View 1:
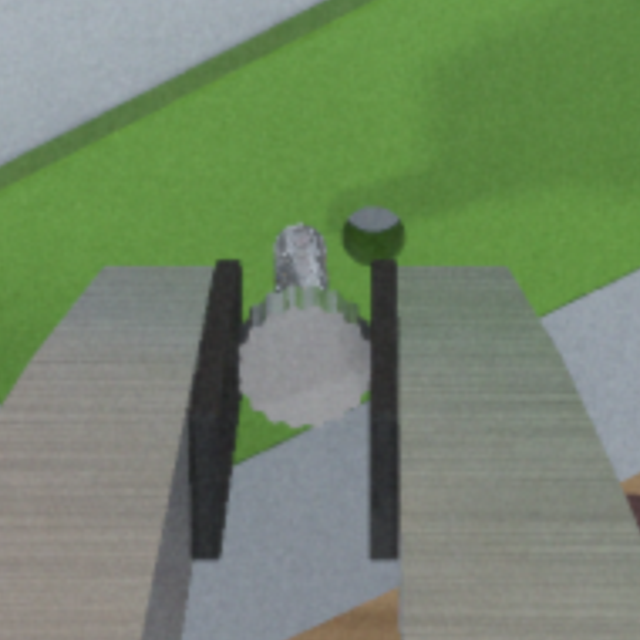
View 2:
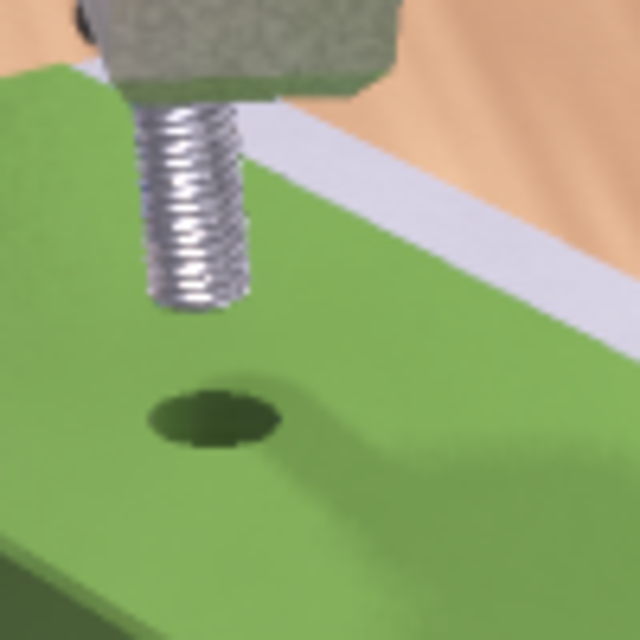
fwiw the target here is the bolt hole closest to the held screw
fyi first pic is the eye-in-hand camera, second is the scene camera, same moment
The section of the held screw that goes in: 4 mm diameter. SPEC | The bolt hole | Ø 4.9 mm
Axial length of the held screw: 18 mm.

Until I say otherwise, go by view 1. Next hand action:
Tilt the held screw's back end 3 degrees left and 5 degrees to the near side, pivoting on its tip. Shift the held screw 5.5 mm right. Then slide it straight in.
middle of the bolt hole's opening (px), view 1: [373, 236]
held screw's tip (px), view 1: [300, 246]
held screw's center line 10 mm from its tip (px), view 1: [302, 310]
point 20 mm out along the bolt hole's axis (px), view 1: [372, 343]
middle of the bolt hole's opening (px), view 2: [213, 419]
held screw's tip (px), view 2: [199, 291]
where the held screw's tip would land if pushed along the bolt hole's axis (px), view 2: [199, 356]
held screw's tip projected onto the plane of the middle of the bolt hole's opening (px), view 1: [301, 233]
